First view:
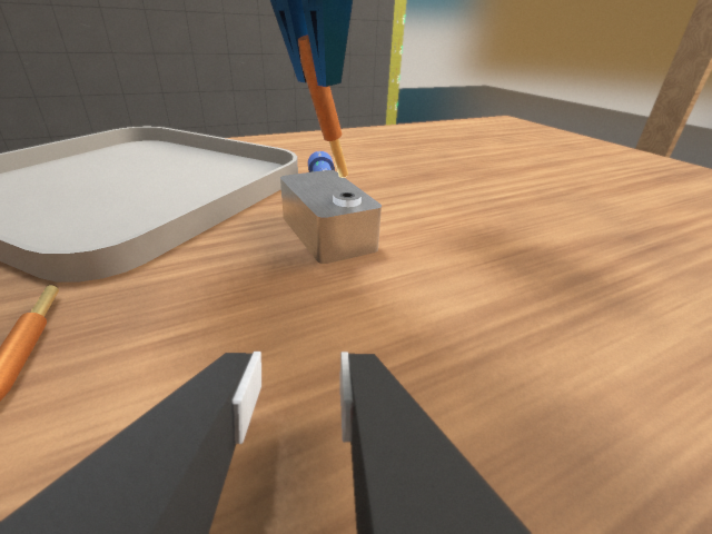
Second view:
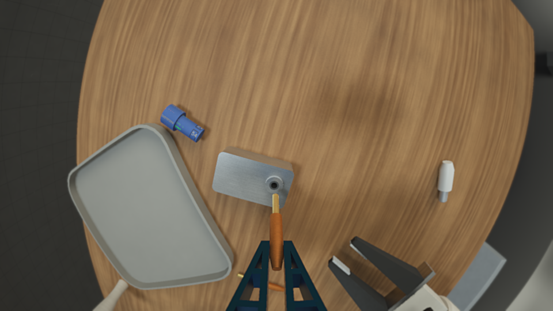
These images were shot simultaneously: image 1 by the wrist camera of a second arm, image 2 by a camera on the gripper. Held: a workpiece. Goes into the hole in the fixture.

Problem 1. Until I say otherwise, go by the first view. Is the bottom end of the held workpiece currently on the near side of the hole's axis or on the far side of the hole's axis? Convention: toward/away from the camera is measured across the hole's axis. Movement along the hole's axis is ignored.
Near side

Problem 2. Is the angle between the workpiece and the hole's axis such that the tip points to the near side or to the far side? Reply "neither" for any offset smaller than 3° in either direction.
Far side

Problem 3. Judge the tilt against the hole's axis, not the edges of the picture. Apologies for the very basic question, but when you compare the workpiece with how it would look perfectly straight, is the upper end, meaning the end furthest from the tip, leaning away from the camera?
No

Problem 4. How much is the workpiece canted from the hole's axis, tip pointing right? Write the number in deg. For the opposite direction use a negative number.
14

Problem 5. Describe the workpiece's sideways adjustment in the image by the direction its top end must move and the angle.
Right, 14°

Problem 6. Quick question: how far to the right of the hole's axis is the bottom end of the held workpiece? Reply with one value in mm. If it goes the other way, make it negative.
-2

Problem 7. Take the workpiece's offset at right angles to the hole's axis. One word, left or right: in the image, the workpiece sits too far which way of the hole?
left
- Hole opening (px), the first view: (347, 195)
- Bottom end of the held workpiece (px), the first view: (343, 175)
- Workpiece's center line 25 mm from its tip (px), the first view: (327, 118)
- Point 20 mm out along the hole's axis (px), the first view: (348, 148)
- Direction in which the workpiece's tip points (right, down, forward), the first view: [0.21, 0.66, 0.72]
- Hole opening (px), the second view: (274, 185)
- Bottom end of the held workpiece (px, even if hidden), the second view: (275, 195)
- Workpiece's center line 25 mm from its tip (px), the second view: (276, 226)
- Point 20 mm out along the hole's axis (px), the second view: (273, 197)
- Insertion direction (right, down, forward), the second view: [0.00, -0.24, 0.97]
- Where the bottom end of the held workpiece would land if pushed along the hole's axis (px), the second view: (275, 189)
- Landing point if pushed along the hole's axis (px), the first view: (343, 197)

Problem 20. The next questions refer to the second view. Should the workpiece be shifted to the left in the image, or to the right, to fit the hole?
It should be shifted to the left.

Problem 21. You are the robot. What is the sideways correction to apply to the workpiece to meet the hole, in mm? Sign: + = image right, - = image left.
-1 mm
